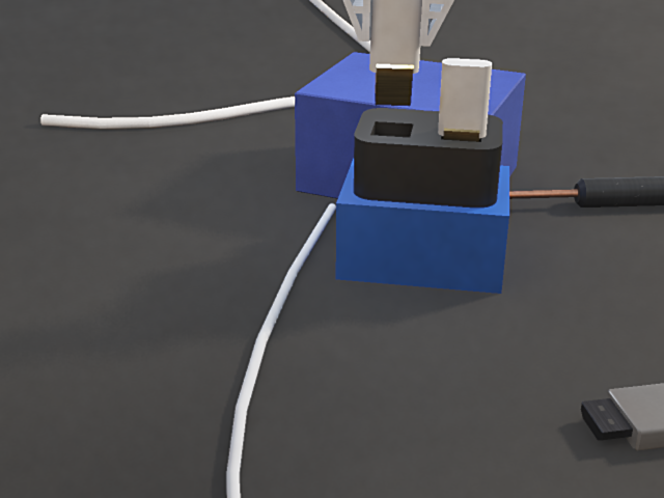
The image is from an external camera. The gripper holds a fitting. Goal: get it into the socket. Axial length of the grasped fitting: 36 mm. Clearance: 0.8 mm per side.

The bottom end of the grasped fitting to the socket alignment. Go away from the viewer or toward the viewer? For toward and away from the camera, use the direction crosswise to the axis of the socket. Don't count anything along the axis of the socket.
away

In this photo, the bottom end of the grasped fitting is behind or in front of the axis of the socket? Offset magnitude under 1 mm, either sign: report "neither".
in front

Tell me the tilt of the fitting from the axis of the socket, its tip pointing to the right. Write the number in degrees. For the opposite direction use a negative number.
-1

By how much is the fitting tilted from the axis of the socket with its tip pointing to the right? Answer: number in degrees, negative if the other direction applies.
-1

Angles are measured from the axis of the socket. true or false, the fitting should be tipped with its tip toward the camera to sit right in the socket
true

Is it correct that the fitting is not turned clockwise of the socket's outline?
Yes

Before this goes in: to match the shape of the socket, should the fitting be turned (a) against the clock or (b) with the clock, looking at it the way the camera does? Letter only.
b

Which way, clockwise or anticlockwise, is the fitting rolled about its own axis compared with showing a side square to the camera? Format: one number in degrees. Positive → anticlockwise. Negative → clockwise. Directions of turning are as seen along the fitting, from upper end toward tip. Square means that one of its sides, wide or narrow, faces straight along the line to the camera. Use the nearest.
+3

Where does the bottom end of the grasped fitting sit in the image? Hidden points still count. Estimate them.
(392, 98)

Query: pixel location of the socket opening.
(392, 129)

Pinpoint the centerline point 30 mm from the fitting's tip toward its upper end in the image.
(397, 12)

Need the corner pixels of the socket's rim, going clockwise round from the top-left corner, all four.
(375, 121), (413, 123), (410, 137), (370, 135)

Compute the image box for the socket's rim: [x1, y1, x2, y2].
[370, 121, 413, 137]

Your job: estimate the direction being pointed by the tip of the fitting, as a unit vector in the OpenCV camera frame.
[-0.02, 0.84, 0.54]

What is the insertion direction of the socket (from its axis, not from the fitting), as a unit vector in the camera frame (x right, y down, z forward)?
[0.00, 0.88, 0.47]

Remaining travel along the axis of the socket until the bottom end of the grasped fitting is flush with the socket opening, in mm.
13 mm

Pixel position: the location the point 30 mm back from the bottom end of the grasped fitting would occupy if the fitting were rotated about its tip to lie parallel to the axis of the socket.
(395, 9)

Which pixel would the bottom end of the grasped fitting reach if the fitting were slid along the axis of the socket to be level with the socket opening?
(391, 133)
